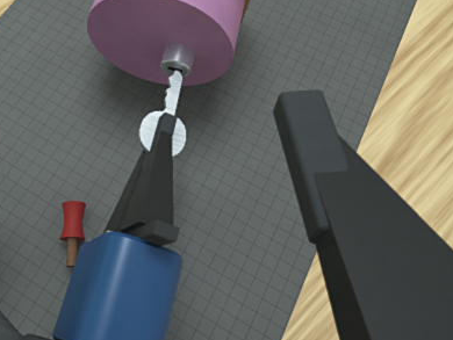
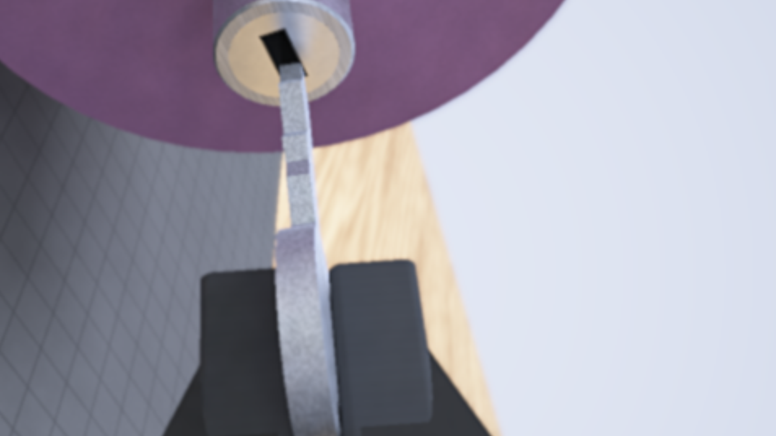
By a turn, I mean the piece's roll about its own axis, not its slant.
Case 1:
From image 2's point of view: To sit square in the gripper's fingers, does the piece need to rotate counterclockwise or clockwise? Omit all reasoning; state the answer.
clockwise
